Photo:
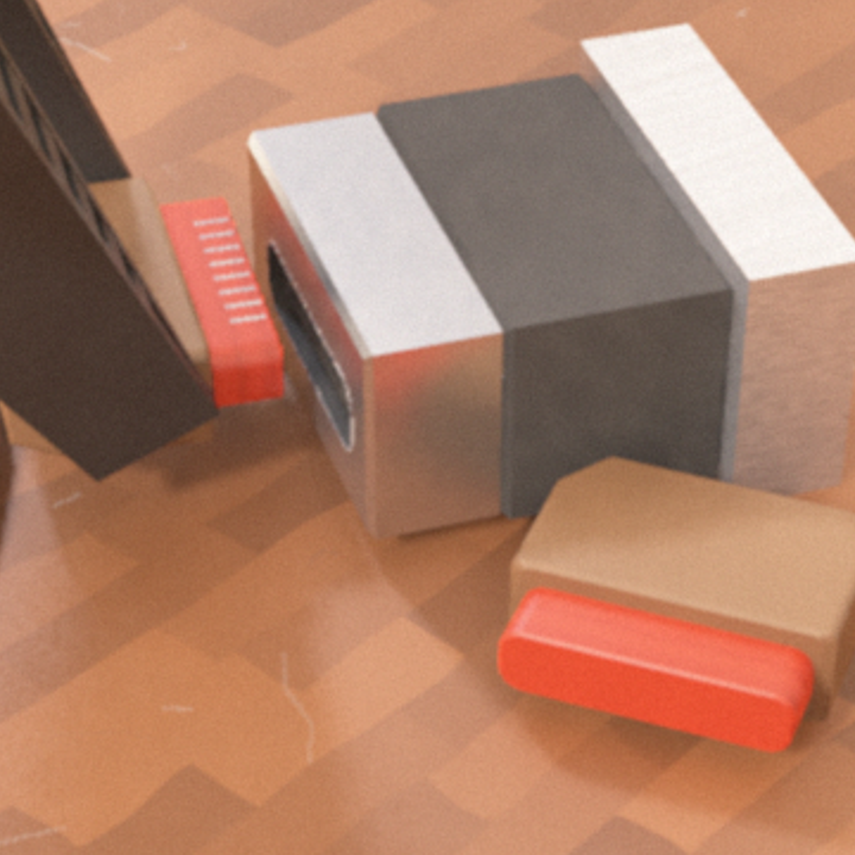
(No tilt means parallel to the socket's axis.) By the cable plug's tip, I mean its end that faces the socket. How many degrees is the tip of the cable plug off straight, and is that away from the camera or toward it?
2°, toward the camera

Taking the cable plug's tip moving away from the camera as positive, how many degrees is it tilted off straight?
-2°

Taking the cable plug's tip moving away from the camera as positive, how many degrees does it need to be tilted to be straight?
2°

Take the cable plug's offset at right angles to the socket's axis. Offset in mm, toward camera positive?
-7.6 mm

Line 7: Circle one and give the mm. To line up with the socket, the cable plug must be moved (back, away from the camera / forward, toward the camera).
Forward, toward the camera, 7.6 mm

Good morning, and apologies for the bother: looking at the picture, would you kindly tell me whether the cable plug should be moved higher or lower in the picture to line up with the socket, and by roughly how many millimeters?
Lower, by 5.6 mm

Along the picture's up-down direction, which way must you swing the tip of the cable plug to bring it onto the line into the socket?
Upward

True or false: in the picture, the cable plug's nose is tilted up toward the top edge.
False
